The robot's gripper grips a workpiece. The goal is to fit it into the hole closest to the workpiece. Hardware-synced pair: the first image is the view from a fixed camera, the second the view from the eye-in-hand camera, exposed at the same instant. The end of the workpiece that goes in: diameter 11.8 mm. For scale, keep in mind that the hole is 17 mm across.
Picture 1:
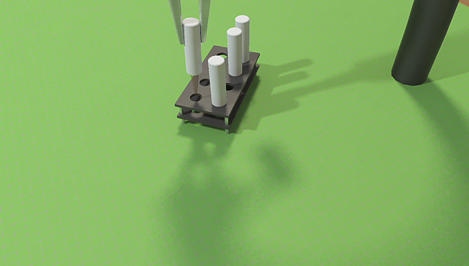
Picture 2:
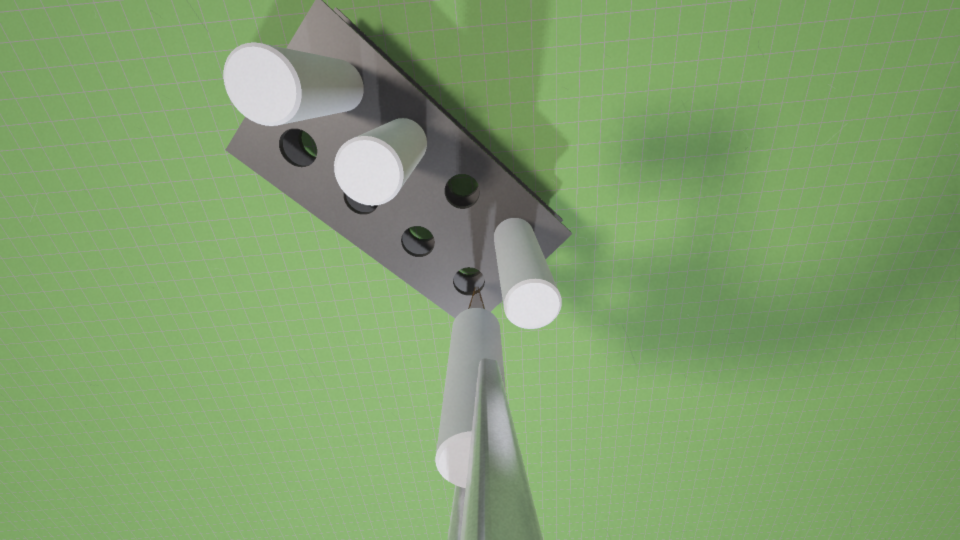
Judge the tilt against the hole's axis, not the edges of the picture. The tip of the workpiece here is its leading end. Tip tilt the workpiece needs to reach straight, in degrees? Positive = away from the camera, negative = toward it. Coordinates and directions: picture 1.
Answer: +2°
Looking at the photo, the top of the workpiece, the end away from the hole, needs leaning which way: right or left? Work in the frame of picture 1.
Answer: left
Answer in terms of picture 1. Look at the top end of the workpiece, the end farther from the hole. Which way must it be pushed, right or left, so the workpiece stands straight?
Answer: Left
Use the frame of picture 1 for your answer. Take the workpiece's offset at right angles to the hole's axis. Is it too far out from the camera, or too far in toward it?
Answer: Too far in toward the camera, 4 mm.
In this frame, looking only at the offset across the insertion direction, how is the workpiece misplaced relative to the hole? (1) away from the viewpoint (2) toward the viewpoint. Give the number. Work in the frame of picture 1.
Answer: 2
